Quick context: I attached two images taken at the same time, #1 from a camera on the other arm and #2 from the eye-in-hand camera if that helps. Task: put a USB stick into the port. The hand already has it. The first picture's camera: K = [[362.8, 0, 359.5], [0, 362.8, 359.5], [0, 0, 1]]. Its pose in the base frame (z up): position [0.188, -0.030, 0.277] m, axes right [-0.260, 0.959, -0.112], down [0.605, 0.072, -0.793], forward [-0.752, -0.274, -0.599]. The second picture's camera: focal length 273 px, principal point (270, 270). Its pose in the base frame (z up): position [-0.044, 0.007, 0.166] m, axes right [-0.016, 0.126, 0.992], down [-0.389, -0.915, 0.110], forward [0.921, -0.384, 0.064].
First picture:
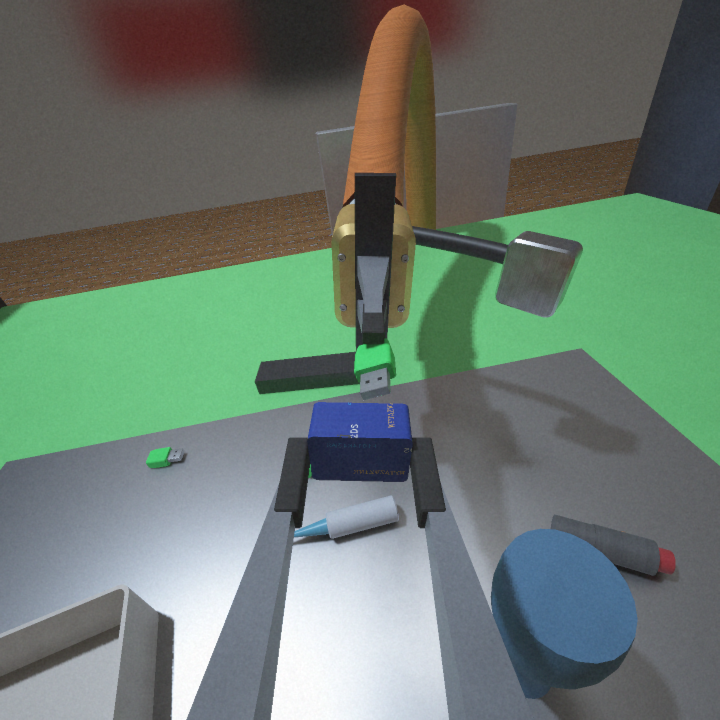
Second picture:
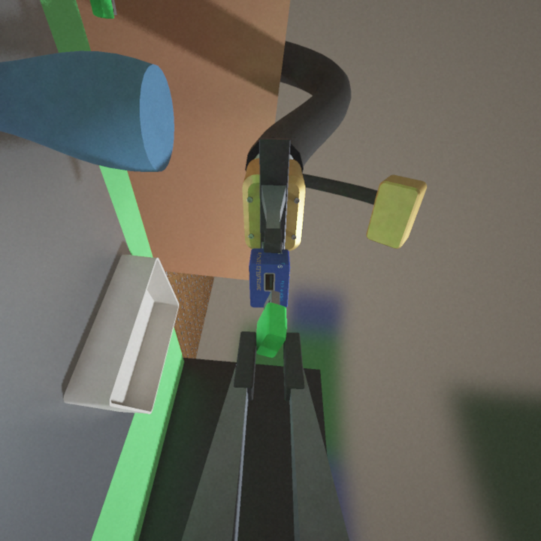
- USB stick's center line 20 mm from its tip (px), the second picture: (271, 327)
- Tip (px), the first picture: (375, 393)
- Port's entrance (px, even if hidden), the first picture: (371, 425)
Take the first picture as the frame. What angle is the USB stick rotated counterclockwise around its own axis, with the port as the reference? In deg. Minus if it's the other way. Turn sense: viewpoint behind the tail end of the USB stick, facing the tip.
-21
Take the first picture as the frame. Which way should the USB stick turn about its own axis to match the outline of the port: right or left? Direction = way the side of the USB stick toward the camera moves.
Right
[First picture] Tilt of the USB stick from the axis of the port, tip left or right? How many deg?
0°
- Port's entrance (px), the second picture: (269, 282)
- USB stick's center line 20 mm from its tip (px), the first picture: (375, 363)
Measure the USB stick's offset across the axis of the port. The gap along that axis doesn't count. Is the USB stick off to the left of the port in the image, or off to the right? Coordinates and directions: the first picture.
It's off to the right.
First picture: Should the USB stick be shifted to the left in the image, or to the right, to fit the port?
It should be shifted to the left.
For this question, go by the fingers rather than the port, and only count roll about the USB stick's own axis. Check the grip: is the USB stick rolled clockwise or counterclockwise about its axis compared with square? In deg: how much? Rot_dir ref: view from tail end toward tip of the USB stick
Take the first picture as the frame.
21° clockwise
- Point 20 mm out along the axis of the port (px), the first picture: (371, 389)
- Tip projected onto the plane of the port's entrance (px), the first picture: (375, 422)
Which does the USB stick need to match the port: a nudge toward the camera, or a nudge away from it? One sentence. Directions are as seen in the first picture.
It needs a nudge away from the camera.
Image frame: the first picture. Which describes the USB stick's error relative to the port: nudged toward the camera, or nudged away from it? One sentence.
It's nudged toward the camera.
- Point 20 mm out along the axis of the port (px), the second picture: (268, 306)
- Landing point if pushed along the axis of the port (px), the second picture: (272, 280)
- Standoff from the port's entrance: 1.58 cm
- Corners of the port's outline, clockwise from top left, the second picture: (265, 273), (273, 273), (273, 290), (265, 290)
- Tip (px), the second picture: (271, 298)
